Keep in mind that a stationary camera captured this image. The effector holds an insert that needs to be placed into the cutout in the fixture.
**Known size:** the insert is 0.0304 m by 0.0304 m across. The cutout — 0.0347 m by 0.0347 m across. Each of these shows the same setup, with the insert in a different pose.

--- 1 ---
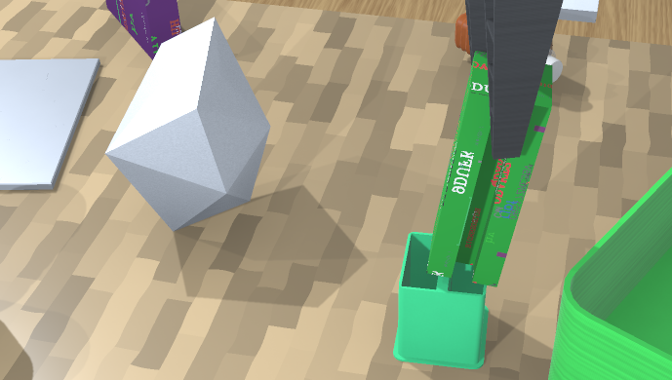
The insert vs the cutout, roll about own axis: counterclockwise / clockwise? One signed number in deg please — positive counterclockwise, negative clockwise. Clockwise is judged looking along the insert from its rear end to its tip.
0

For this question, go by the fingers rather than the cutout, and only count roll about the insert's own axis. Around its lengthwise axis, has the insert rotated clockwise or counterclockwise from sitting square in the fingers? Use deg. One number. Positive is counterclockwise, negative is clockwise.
-14

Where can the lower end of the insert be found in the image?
[464, 256]

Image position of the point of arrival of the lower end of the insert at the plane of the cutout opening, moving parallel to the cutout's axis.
[464, 260]

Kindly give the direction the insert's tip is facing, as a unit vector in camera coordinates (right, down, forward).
[-0.12, 0.75, 0.65]

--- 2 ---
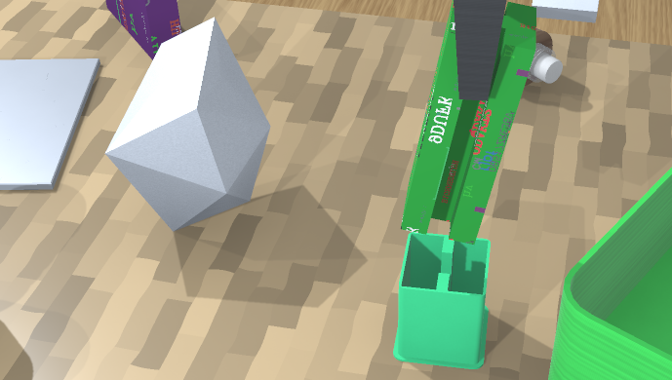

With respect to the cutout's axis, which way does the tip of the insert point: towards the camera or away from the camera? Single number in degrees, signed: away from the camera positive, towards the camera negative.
1

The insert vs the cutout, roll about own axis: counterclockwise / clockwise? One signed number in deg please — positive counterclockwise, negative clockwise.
1

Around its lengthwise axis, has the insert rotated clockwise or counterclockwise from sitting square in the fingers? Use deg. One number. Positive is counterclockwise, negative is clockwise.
0

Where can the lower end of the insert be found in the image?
[440, 212]

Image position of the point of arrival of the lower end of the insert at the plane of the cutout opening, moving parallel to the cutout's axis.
[437, 267]

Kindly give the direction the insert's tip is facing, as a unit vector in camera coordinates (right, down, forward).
[-0.15, 0.74, 0.66]

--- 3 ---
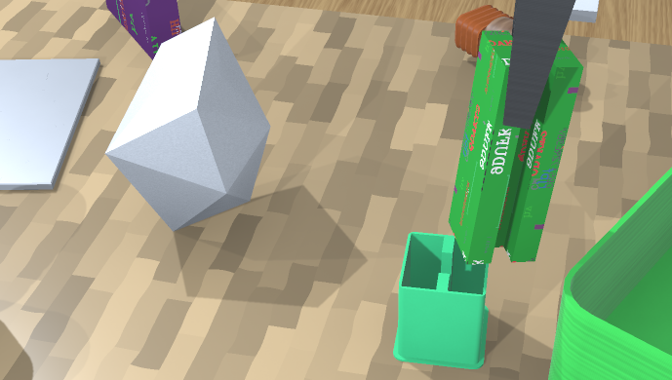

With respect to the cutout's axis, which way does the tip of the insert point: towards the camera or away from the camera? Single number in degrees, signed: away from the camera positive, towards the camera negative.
-5

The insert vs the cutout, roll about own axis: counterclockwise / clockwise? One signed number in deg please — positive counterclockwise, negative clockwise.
20

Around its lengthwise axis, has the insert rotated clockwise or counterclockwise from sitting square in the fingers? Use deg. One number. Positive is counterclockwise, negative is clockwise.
20

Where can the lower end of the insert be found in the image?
[490, 241]

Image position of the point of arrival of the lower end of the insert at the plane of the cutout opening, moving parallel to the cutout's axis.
[489, 255]

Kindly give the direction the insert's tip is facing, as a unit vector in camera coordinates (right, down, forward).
[-0.09, 0.81, 0.59]

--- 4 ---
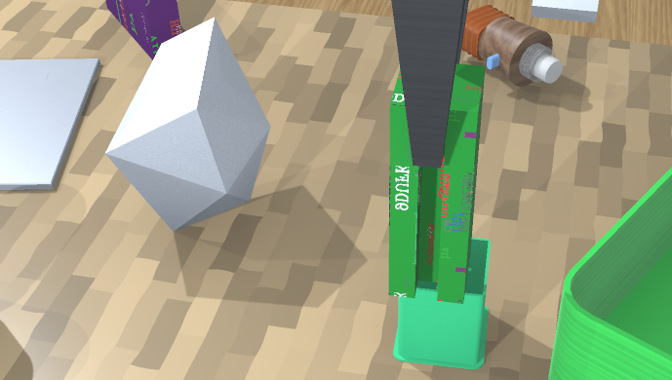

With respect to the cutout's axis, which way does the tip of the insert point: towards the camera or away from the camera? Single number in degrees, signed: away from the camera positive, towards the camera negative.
0

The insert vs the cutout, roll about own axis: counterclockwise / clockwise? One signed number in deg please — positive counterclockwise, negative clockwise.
-1

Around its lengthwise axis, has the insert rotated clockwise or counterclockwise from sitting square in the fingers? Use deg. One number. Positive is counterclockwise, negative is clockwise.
0

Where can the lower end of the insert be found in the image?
[430, 274]

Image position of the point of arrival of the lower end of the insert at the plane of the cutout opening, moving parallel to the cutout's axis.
[429, 293]

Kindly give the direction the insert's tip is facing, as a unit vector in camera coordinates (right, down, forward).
[0.01, 0.76, 0.64]

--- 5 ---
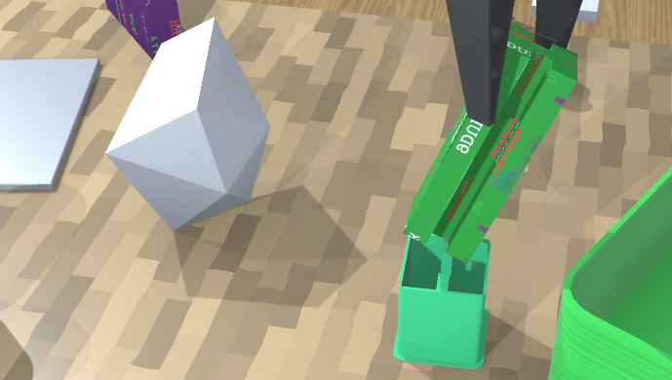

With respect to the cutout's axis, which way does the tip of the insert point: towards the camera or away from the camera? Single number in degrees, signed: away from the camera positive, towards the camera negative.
-9

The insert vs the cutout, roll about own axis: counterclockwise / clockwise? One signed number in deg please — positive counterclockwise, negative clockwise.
-4

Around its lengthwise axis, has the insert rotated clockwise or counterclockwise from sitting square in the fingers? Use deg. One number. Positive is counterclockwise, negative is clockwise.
25

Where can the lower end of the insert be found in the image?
[439, 231]

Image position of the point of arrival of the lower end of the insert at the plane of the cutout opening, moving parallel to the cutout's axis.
[438, 250]

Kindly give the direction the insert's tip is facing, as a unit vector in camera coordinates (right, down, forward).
[-0.39, 0.77, 0.51]

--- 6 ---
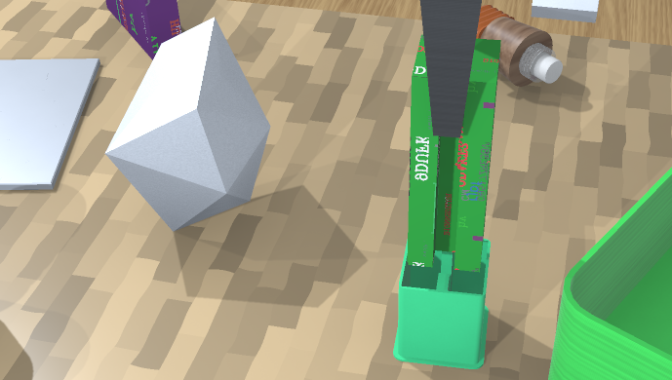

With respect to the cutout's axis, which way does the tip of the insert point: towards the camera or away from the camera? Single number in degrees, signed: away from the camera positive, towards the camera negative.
0

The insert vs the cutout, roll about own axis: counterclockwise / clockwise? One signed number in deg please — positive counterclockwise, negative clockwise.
0

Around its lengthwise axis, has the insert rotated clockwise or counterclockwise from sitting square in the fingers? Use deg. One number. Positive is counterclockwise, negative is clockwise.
0

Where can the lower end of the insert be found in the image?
[446, 244]

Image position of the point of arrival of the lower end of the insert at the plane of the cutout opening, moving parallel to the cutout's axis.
[445, 262]

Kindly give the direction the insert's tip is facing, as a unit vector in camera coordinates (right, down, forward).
[0.01, 0.76, 0.64]

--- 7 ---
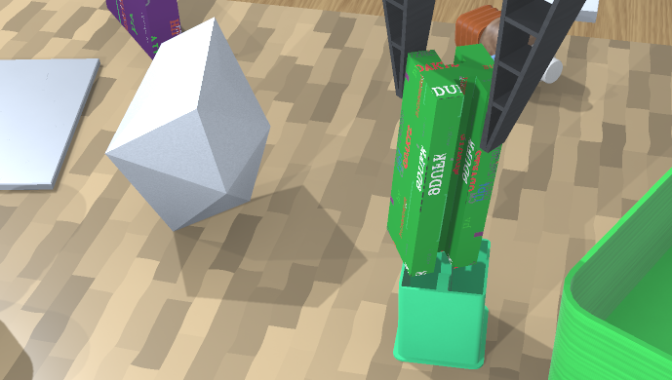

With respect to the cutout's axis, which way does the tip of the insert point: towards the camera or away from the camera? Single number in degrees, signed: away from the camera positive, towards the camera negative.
3

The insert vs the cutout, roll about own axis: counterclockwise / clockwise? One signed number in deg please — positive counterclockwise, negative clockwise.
27

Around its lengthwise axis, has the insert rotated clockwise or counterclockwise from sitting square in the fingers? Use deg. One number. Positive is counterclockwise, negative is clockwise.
-27

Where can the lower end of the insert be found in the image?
[430, 245]

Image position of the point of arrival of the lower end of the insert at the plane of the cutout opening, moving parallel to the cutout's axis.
[430, 256]

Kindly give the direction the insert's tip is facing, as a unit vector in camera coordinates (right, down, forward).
[-0.07, 0.73, 0.68]

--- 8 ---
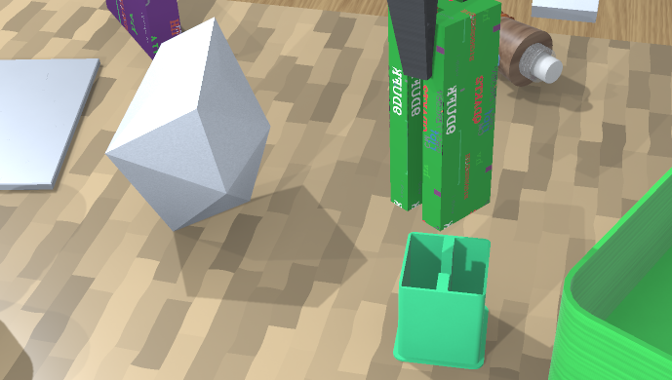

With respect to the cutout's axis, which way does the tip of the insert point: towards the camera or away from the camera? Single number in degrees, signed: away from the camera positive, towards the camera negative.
-4

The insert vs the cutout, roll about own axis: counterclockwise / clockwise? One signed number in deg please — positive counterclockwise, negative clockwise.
-39

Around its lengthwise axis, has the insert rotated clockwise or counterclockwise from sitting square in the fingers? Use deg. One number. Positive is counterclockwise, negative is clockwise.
-18

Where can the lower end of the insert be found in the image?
[440, 201]

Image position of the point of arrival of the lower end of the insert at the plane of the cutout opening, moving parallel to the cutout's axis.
[438, 239]

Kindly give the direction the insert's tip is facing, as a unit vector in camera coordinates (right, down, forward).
[0.03, 0.81, 0.59]
